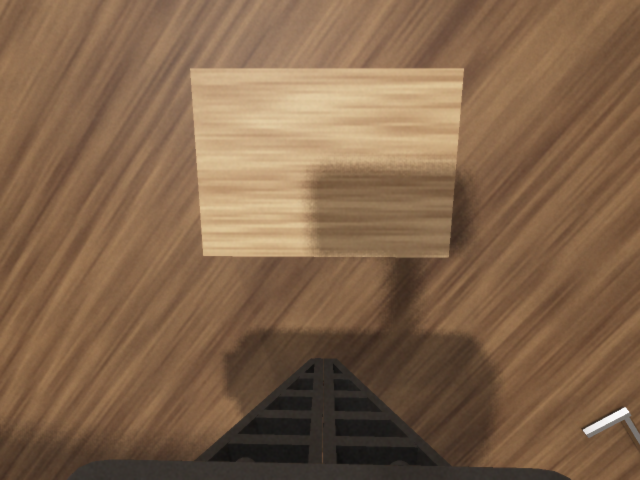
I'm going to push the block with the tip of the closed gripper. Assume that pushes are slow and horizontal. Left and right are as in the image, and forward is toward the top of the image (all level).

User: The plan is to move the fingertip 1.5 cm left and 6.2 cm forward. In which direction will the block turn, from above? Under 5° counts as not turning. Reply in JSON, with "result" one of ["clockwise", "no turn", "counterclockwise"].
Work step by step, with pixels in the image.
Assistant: The push goes from (323, 365) to (282, 211).
In the image, it goes mostly up.
The center of mass is at (325, 164).
The push's line passes left of the center of mass.
Pushing up, left of the center of mass, turns it clockwise.
Answer: {"result": "clockwise"}
